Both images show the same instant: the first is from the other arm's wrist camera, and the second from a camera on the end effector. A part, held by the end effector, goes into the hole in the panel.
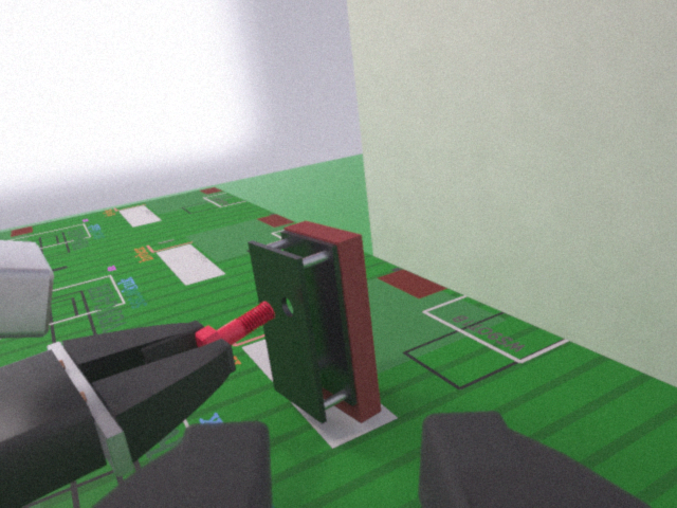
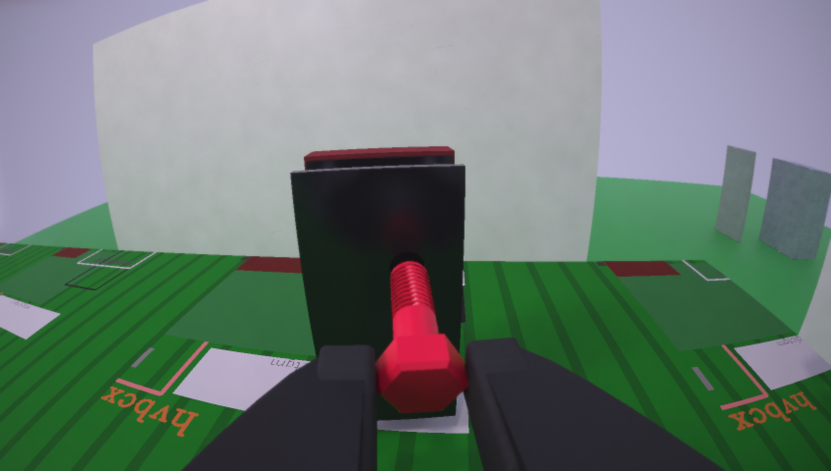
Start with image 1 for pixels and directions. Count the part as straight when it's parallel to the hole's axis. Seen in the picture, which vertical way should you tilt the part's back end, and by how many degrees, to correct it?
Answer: Up, 10°
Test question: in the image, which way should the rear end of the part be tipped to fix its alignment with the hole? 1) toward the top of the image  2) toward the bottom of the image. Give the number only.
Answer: 1
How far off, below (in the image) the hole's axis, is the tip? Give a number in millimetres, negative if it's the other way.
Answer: -2.3
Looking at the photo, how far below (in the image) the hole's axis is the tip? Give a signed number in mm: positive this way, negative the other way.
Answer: -2.3
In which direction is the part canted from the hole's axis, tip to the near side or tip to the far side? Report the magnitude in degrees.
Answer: 4° to the near side
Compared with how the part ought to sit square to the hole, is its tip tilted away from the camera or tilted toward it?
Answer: Toward it
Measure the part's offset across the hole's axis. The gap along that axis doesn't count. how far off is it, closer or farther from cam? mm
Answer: closer, 1.0 mm
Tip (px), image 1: [269, 309]
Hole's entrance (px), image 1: [287, 307]
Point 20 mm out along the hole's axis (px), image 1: [252, 321]
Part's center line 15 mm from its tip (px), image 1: [244, 325]
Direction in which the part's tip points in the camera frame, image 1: [0.74, -0.46, 0.49]
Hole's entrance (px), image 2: [407, 268]
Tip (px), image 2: [409, 276]
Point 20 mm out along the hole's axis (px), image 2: [412, 303]
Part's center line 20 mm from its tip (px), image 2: [415, 329]
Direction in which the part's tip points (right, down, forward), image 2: [-0.08, -0.50, 0.86]
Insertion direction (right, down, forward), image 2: [-0.07, -0.33, 0.94]
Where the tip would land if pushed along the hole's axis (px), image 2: [406, 260]
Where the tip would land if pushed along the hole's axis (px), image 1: [286, 302]
